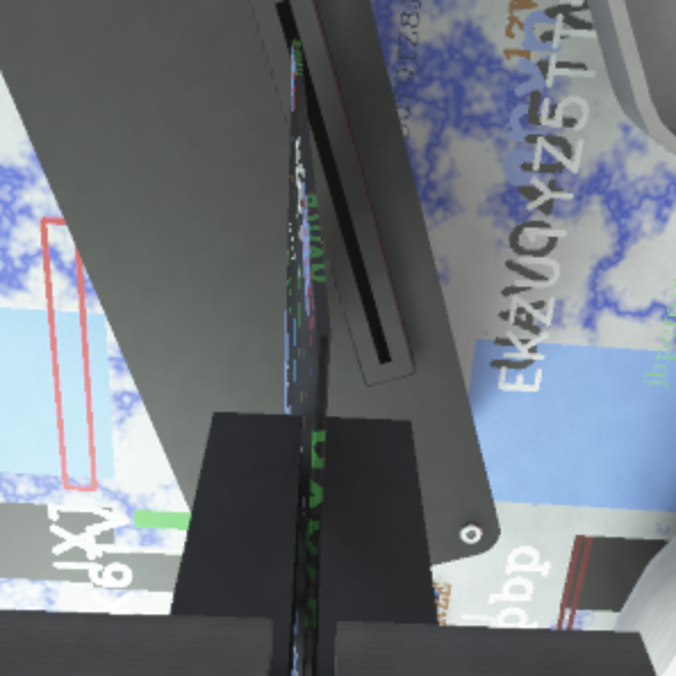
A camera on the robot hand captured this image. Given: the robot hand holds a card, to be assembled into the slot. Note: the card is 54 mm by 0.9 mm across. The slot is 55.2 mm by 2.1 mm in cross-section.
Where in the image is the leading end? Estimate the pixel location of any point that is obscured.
(290, 241)

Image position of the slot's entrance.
(338, 198)

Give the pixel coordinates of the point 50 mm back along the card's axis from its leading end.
(298, 416)

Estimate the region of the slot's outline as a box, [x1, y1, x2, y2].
[275, 0, 391, 363]

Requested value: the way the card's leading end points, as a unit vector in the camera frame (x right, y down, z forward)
[-0.06, -0.61, 0.79]

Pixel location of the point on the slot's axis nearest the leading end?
(338, 217)

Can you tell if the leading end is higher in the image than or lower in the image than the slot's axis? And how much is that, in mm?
Lower, 3.4 mm

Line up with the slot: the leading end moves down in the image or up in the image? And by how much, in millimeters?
Up, 3.4 mm

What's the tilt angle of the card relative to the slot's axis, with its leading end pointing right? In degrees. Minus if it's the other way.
-3

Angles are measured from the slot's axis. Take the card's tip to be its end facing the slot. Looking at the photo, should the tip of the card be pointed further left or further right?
It should be pointed further right.

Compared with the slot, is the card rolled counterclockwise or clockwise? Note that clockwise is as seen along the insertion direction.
Clockwise

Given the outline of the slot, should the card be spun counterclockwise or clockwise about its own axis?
Counterclockwise

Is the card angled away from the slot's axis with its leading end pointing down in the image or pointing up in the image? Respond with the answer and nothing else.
Up

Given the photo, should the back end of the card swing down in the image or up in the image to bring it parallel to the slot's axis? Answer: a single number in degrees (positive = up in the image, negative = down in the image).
5

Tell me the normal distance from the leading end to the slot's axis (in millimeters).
7.7 mm
